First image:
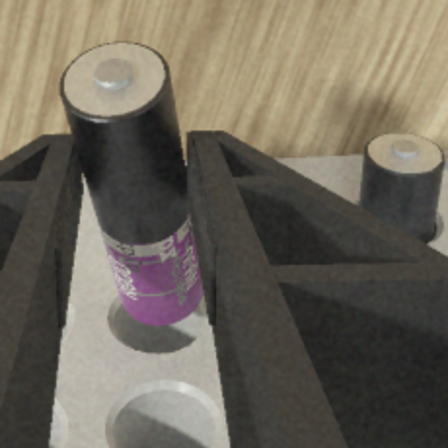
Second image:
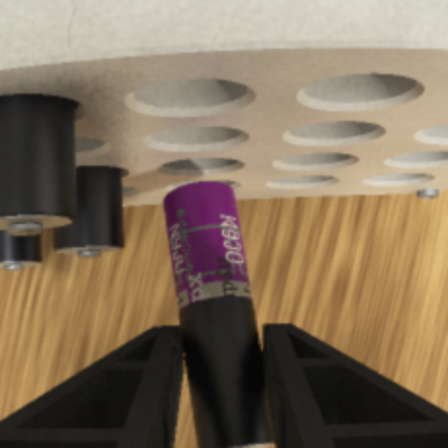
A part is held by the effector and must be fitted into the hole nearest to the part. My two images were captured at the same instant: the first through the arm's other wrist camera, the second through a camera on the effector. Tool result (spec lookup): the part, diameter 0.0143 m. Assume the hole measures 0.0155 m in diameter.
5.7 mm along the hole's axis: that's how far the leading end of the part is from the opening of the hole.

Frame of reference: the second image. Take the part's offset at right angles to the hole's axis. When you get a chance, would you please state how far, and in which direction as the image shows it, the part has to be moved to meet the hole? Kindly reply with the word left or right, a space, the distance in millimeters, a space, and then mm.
right 0.7 mm
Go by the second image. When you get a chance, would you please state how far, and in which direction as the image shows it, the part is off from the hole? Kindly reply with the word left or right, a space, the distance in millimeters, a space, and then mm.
left 0.7 mm
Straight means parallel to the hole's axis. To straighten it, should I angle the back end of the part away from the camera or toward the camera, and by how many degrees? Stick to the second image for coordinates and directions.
Away from the camera, 15 degrees
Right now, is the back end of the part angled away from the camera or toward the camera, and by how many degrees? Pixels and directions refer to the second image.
Toward the camera, 15 degrees
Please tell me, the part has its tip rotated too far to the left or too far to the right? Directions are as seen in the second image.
Too far to the left.
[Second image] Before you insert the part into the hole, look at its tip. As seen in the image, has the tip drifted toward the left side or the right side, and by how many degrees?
The left side, 5 degrees
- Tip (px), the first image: [162, 288]
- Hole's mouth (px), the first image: [158, 315]
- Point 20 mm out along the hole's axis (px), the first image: [154, 222]
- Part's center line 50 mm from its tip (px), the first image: [113, 78]
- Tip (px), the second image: [198, 196]
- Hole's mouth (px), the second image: [200, 167]
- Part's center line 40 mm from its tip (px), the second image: [229, 396]
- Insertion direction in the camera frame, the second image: [-0.05, -1.00, -0.01]
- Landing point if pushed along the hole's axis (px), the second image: [197, 167]
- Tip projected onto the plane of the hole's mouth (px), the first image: [163, 314]
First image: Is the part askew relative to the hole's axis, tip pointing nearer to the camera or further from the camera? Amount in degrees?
Further, 15 degrees
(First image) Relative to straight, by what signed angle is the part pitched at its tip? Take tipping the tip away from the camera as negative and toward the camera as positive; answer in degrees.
-15°
